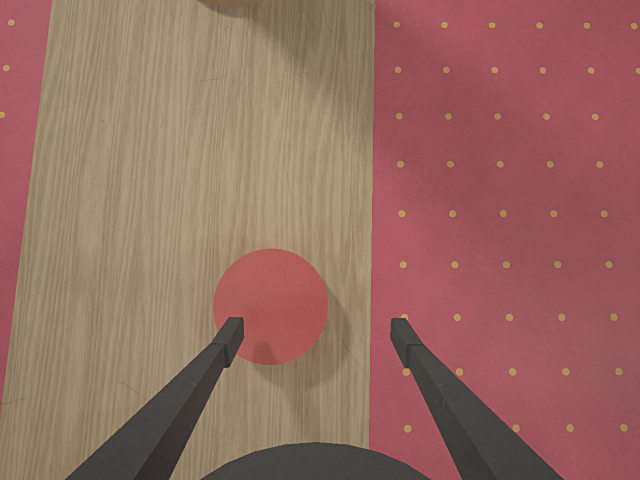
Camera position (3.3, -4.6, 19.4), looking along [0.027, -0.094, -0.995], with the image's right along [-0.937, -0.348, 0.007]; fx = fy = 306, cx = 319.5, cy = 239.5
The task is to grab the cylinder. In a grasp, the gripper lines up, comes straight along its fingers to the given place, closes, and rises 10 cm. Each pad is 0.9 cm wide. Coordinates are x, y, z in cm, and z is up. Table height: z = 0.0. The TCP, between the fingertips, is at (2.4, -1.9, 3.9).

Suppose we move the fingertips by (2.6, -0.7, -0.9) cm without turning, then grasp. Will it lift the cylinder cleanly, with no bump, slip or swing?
No.

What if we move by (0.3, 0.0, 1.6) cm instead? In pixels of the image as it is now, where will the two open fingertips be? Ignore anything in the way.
(229, 332) and (393, 333)

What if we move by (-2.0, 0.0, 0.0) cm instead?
(282, 342) and (428, 342)

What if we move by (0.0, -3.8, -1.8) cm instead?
(276, 257) and (404, 258)

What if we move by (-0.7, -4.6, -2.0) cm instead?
(294, 248) and (420, 249)
